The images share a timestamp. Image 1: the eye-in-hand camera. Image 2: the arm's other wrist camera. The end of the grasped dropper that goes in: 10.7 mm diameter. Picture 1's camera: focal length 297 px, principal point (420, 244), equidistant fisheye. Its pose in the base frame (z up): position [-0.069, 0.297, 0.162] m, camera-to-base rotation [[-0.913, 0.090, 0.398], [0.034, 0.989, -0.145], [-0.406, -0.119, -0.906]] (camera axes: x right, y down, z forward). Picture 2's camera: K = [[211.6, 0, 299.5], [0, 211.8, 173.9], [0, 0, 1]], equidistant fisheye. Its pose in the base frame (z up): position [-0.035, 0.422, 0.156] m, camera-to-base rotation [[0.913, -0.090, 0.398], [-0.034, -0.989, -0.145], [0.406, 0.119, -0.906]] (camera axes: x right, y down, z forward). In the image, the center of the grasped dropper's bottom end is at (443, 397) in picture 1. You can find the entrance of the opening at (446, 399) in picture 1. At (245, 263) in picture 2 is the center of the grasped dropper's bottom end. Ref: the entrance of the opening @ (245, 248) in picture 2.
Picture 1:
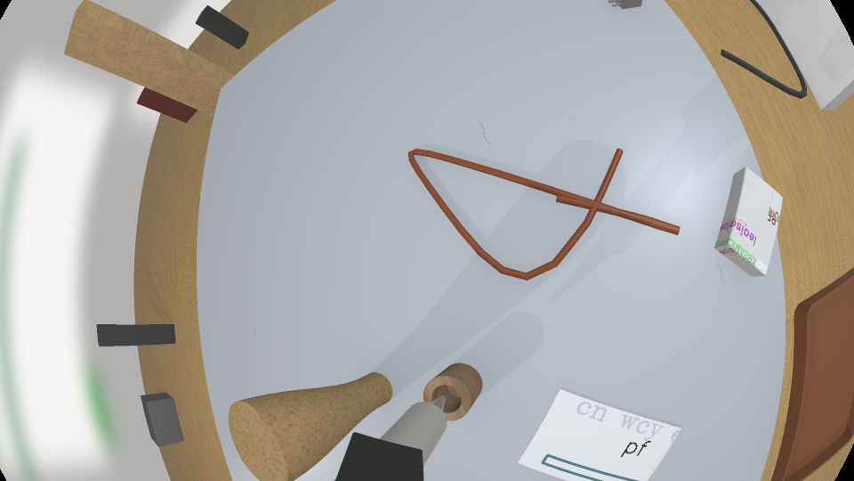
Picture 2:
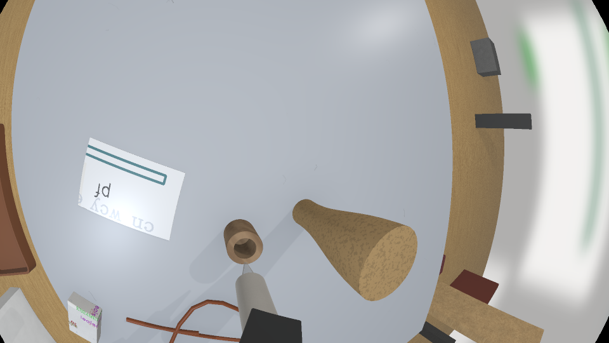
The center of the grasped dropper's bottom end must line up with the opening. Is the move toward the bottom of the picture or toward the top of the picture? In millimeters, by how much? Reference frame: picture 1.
Down, 5.3 mm
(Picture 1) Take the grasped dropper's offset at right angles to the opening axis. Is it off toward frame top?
Yes
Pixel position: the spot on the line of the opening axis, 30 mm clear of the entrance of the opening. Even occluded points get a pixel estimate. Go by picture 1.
(422, 423)
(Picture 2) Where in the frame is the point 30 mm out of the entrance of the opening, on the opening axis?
(254, 271)
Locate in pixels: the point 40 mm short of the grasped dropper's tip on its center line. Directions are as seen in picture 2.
(254, 302)
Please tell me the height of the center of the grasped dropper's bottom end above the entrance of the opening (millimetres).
10.8 mm
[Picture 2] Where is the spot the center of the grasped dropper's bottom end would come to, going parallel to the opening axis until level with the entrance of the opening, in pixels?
(242, 255)
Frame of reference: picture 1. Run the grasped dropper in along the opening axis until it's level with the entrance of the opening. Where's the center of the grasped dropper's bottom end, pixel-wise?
(450, 390)
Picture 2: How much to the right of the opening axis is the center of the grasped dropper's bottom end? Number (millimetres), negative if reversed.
-3.3
